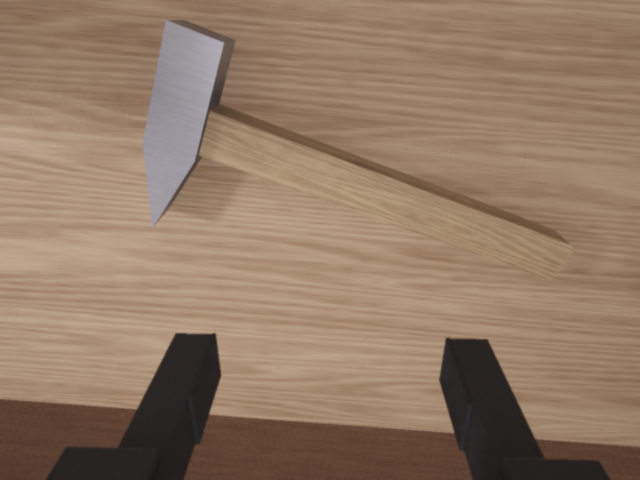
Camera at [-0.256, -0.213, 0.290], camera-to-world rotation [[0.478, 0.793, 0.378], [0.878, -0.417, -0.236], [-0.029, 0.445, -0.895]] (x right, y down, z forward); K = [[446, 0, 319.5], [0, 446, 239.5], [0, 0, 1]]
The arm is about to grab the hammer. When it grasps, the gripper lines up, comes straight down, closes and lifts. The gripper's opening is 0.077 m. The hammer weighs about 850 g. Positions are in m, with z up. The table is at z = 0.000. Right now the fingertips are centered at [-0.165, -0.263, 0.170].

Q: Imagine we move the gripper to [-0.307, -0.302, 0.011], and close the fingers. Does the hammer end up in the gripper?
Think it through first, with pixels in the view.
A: Open fingertips: [85, 13] and [220, 14]
Their height above the table: 0.011 m
Way in: clear.
The fingers overlap it by 0.021 m from their tips.
They only catch its edge, so the first finger pushes it aside.
Answer: No.
